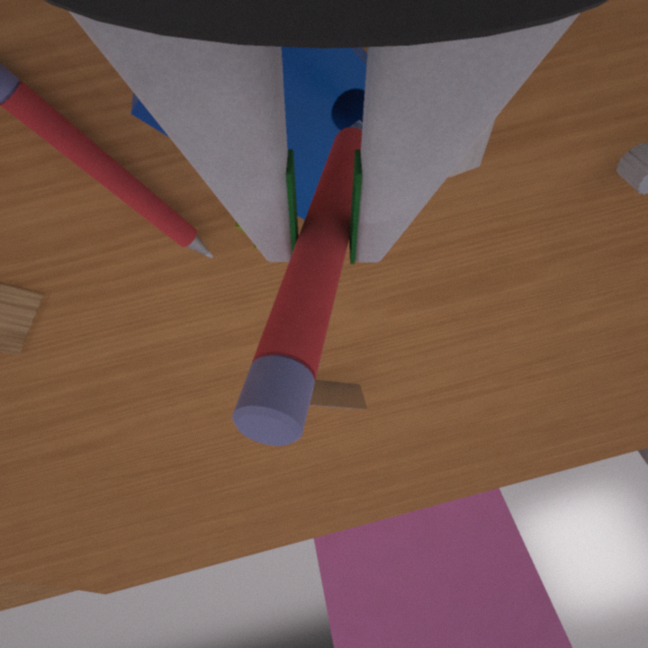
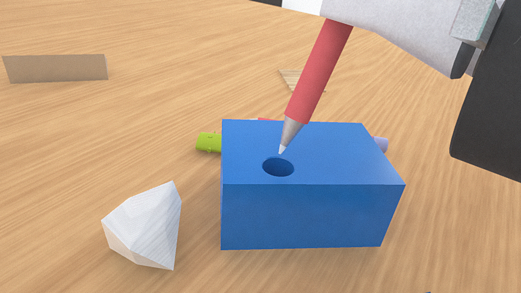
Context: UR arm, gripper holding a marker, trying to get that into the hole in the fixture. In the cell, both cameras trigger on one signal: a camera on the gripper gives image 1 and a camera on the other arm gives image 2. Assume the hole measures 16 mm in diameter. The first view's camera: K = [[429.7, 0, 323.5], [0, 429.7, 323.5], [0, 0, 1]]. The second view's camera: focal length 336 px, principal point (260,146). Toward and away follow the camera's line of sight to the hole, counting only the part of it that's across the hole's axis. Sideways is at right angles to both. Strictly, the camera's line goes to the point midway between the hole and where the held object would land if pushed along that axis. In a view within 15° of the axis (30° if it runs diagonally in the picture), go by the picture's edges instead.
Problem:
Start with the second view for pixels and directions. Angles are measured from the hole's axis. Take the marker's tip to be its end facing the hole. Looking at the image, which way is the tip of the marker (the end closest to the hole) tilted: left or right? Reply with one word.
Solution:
left
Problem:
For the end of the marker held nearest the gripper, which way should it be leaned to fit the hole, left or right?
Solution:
left
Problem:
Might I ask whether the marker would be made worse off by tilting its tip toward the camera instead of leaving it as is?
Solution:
Yes
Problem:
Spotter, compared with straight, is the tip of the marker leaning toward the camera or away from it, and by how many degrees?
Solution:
Toward the camera, 17°
